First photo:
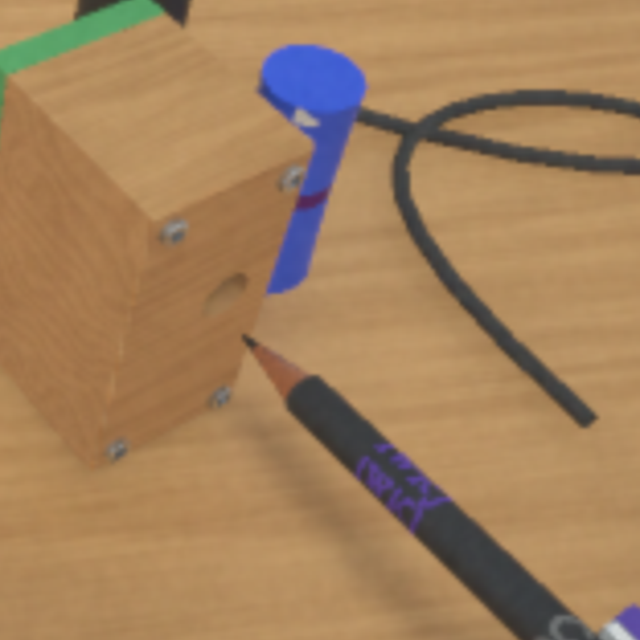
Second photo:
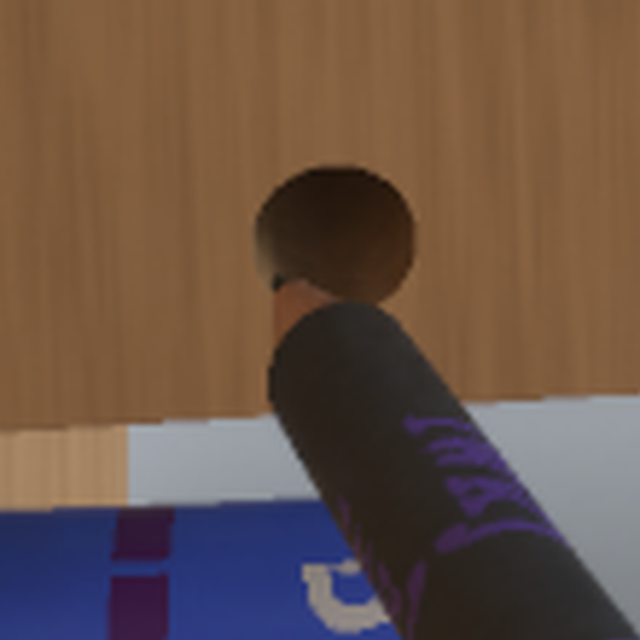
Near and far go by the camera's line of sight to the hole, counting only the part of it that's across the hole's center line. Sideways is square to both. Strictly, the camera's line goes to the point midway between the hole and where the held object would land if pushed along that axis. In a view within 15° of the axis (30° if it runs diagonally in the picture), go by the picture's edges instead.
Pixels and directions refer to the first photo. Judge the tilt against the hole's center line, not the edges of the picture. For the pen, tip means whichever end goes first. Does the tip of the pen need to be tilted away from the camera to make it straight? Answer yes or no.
no
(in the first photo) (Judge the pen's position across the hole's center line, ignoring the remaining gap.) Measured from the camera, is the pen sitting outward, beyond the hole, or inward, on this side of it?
Outward
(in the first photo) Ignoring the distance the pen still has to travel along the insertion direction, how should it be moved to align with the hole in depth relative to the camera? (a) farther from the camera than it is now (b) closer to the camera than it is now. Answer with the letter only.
b
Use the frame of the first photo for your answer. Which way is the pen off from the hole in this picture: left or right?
left
